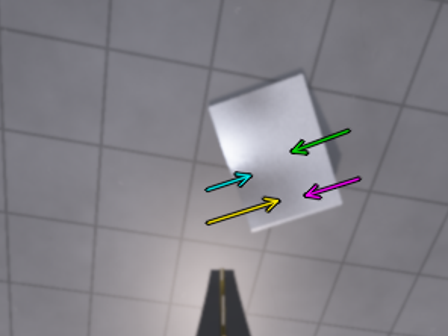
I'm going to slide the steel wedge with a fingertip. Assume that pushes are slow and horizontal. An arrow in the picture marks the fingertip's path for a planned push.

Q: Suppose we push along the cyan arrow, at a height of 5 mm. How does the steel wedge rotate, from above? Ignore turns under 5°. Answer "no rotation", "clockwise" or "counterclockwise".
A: no rotation
